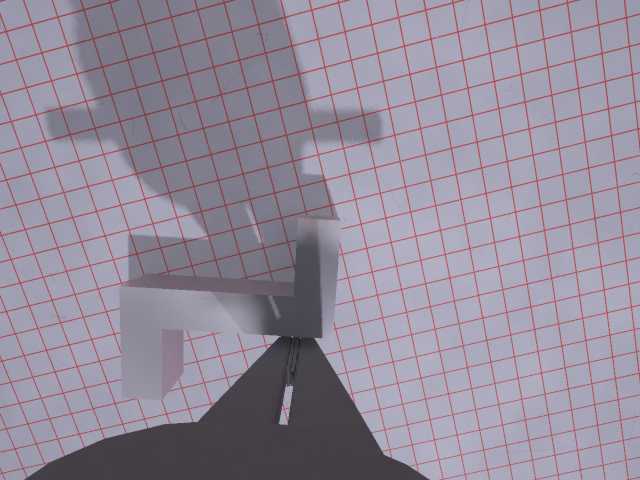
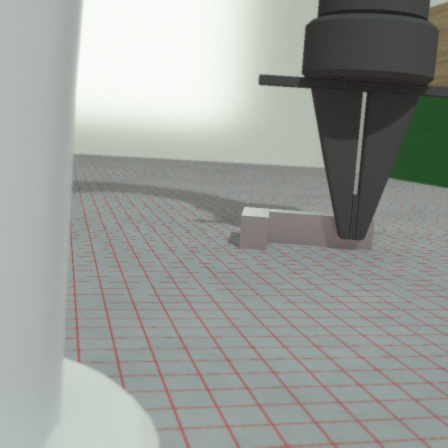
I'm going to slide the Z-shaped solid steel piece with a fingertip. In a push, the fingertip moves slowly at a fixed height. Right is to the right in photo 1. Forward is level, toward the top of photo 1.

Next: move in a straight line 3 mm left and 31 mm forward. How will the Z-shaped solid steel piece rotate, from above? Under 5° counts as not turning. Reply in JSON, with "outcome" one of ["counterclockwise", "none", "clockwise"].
{"outcome": "counterclockwise"}
